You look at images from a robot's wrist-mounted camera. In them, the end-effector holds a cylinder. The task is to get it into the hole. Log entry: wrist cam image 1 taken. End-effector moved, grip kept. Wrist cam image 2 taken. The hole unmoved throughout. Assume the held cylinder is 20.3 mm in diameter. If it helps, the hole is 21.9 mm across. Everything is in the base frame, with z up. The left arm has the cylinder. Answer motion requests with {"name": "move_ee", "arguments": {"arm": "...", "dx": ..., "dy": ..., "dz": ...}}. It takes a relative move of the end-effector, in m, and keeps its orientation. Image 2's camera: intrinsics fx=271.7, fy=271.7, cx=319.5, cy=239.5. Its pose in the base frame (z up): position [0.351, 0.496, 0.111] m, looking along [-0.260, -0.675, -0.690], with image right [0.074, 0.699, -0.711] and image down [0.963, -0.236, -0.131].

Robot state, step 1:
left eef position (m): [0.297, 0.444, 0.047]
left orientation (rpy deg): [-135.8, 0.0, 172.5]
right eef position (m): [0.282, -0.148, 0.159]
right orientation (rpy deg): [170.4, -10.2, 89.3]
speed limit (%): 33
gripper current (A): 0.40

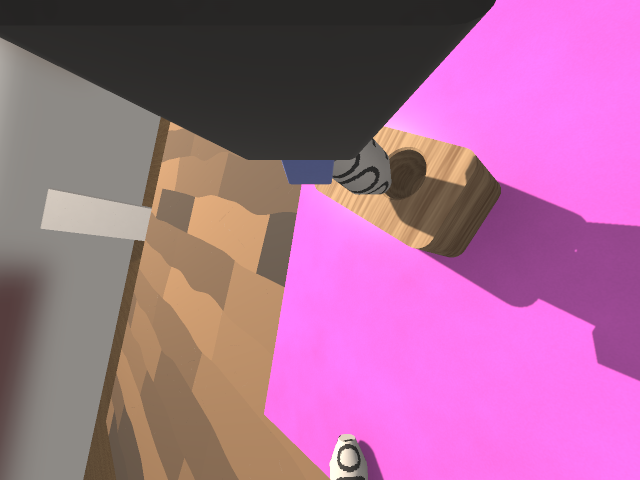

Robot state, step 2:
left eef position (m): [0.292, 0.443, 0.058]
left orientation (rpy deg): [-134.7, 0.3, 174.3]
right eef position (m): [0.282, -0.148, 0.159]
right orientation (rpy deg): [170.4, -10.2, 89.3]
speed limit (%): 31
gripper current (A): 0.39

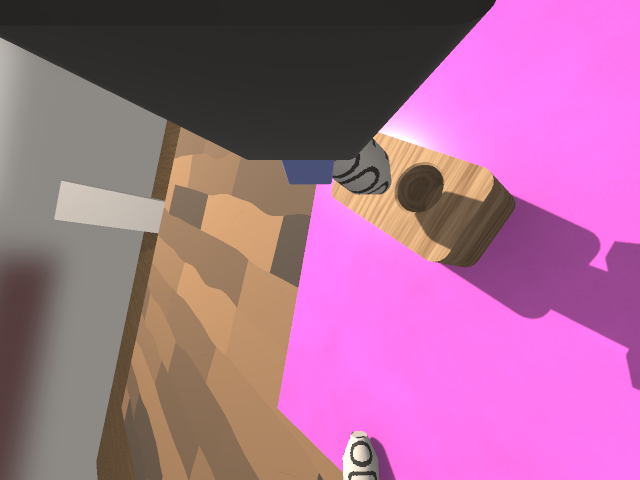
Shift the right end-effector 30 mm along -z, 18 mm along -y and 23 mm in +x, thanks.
{"name": "move_ee", "arguments": {"arm": "right", "dx": 0.023, "dy": -0.018, "dz": -0.030}}
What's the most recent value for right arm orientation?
[170.4, -10.2, 89.3]
